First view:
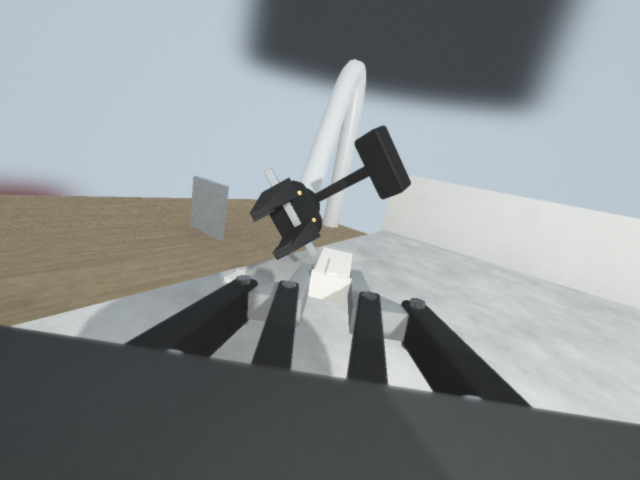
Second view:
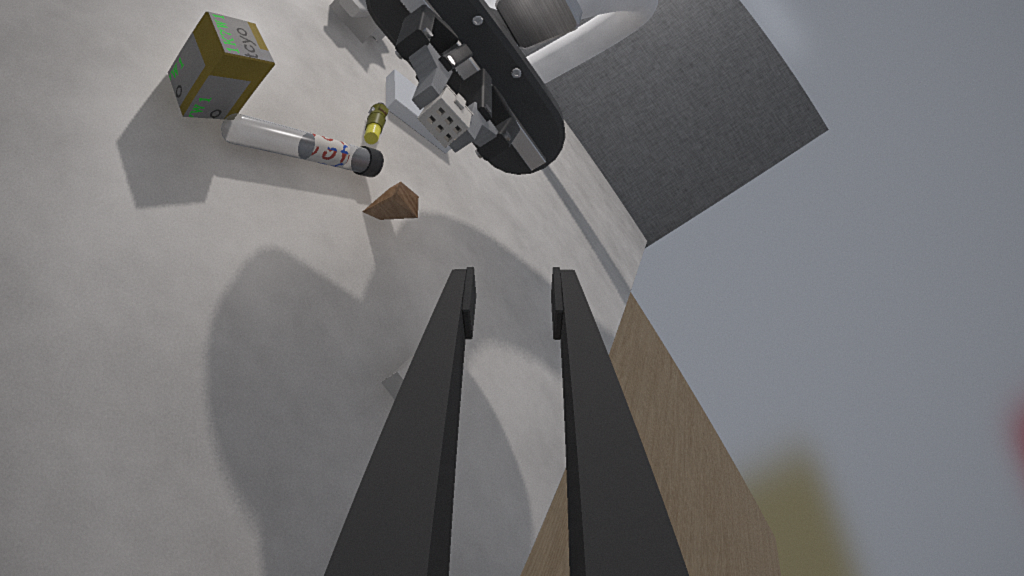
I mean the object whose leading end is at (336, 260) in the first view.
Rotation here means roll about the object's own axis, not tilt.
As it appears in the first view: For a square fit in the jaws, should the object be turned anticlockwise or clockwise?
anticlockwise
